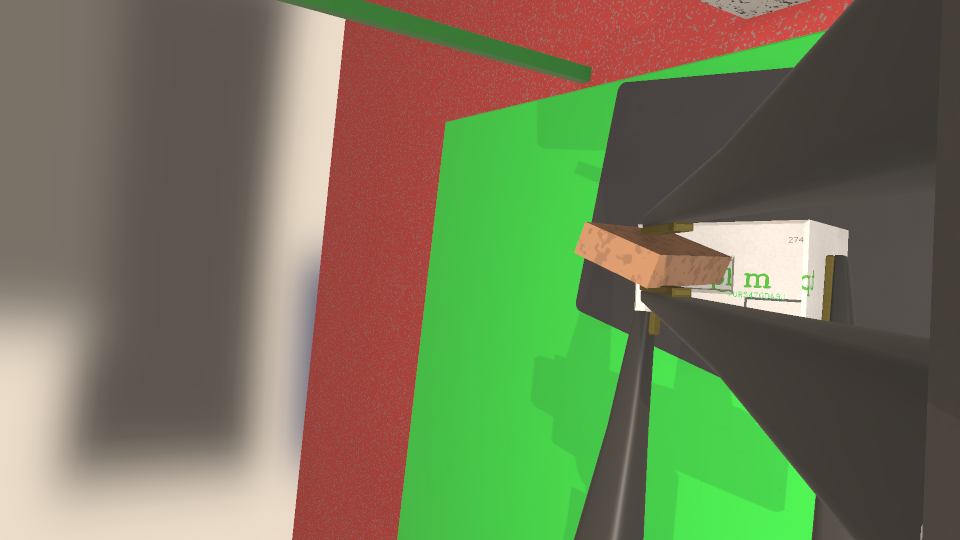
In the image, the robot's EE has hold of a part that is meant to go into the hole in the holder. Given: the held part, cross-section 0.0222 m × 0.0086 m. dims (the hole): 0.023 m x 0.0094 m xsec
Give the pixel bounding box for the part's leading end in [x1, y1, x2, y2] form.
[656, 230, 732, 283]
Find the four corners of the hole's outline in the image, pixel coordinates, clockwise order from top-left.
(659, 257), (730, 259), (729, 291), (657, 287)
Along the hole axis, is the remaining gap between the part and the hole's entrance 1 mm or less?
Yes
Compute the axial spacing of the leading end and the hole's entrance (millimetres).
1
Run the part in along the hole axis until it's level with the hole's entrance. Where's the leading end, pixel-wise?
(693, 256)
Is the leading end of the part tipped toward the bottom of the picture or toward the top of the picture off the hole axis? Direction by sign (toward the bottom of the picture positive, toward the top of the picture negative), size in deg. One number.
-2
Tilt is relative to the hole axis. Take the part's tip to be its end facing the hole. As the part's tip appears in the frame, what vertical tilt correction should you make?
Tip tilted down
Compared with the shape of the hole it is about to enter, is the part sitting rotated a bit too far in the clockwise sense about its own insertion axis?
Yes
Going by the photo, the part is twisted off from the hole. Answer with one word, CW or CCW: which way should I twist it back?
CCW
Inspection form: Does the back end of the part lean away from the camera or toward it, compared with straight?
The back end leans 3° toward the camera.
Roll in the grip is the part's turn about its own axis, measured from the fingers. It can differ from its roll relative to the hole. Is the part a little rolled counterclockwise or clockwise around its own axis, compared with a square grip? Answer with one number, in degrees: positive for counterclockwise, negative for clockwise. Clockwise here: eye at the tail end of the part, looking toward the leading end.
-22
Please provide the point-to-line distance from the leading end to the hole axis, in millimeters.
5
